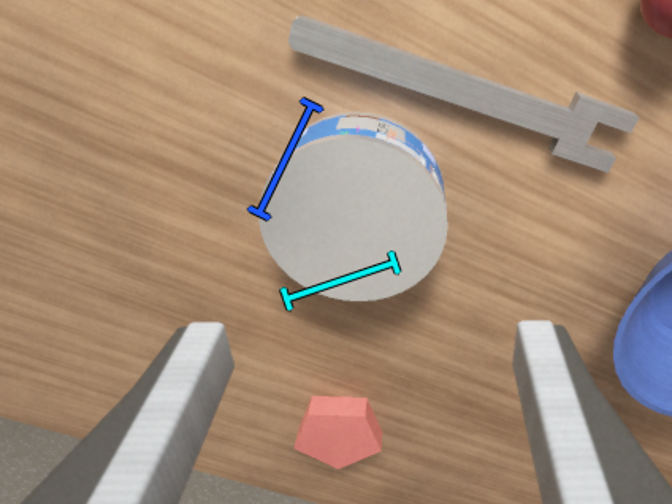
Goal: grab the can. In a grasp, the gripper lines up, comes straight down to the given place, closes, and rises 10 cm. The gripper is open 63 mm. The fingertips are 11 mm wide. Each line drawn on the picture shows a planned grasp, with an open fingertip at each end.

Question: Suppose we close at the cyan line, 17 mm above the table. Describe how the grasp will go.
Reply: A finger hits the can on the way in.
